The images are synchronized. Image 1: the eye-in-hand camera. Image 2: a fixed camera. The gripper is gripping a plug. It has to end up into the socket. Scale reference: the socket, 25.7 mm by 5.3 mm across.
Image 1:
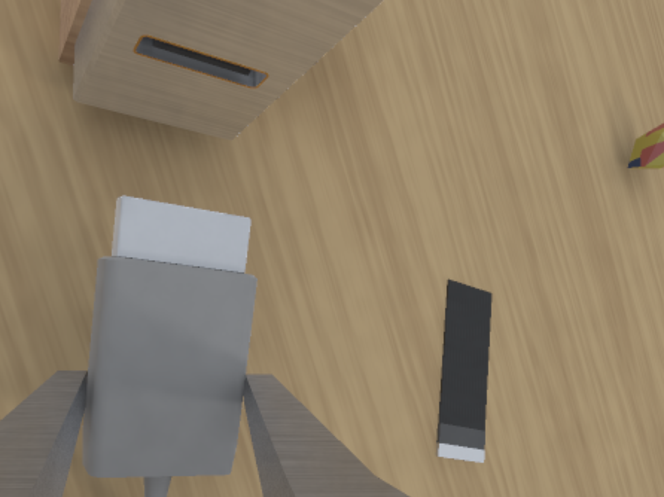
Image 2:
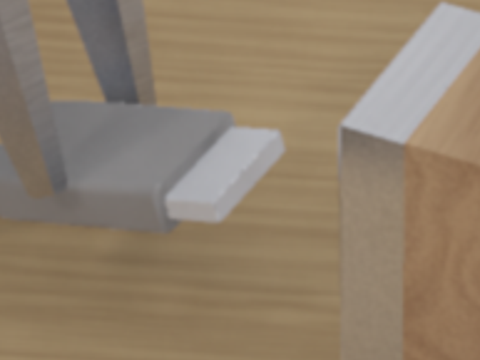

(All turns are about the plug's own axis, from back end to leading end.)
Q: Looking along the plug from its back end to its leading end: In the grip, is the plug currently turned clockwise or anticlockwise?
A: clockwise

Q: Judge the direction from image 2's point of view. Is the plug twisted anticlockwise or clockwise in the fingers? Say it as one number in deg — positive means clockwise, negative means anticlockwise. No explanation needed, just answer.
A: -18

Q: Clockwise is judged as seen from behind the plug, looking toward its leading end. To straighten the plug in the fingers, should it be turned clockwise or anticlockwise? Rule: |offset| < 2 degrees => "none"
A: anticlockwise
